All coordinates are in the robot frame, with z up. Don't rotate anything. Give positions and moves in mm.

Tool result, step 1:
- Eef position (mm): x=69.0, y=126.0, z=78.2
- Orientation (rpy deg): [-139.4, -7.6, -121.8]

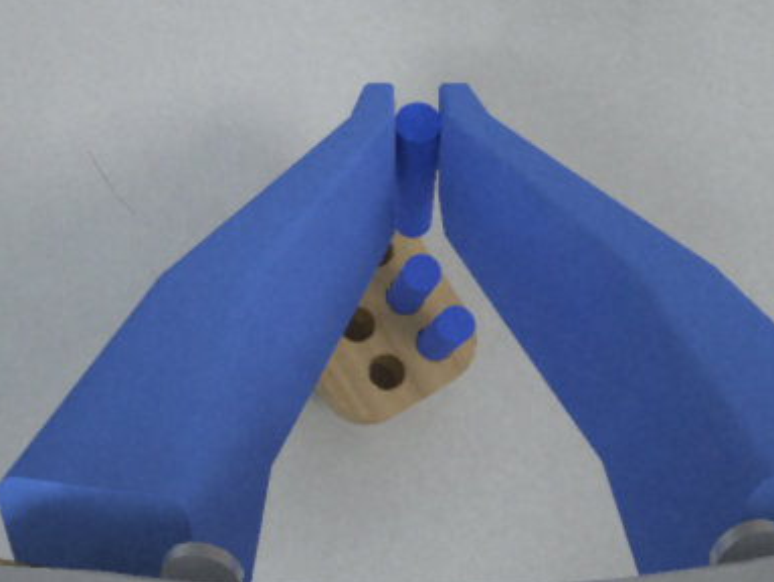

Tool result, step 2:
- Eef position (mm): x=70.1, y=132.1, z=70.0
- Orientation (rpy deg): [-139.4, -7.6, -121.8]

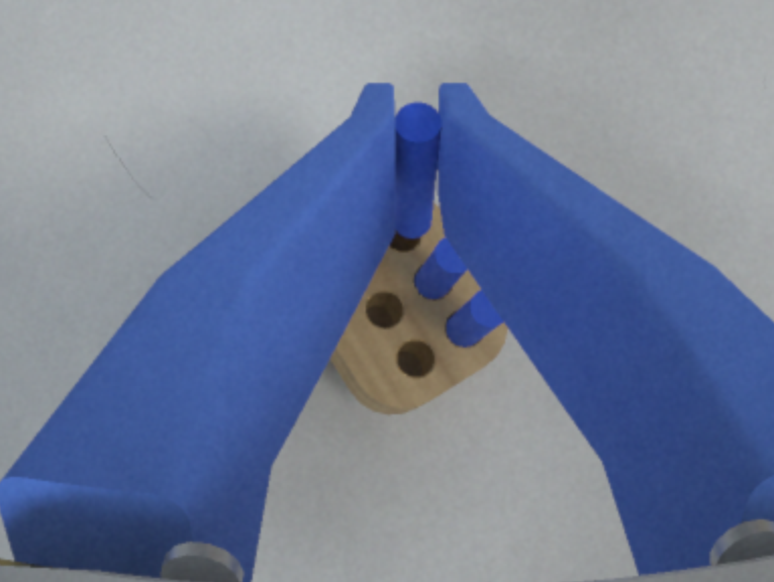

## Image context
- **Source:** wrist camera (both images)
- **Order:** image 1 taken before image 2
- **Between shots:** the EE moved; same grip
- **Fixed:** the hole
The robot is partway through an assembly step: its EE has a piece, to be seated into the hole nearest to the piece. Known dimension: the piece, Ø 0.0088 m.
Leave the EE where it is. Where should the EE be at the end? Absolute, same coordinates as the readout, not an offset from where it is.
x=70.1, y=132.1, z=70.0
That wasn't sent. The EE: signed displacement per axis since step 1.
x=1.1, y=6.1, z=-8.2
